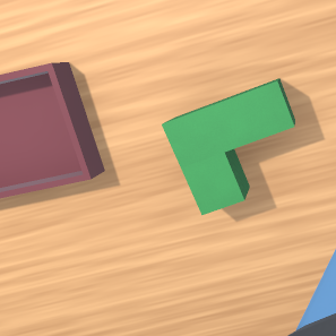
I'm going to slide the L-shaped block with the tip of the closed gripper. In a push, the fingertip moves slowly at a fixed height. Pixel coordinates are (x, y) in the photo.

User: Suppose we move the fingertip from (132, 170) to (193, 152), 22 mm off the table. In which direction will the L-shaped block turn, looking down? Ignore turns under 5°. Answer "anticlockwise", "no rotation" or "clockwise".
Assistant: no rotation
